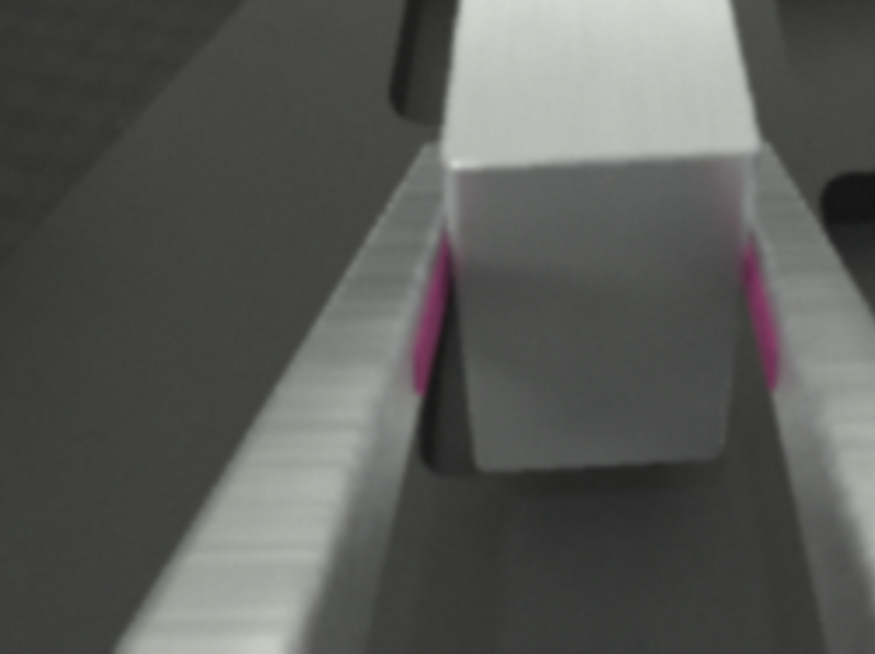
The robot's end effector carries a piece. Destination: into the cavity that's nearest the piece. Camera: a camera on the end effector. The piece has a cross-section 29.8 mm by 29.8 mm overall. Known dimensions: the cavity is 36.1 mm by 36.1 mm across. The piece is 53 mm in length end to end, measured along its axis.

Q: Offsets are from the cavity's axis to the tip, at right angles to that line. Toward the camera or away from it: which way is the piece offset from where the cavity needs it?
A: Toward

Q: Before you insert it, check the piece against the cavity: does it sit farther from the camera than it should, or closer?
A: Closer

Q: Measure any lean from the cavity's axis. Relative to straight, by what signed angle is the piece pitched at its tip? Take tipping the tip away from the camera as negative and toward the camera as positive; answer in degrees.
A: +5°

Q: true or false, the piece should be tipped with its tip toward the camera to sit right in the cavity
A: false

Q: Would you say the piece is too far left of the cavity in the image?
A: No

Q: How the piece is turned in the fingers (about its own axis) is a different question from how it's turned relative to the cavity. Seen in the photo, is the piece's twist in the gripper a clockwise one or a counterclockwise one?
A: It's a counterclockwise twist.

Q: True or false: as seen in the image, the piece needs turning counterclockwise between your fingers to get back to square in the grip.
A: False

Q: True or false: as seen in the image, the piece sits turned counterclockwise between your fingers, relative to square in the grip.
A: True
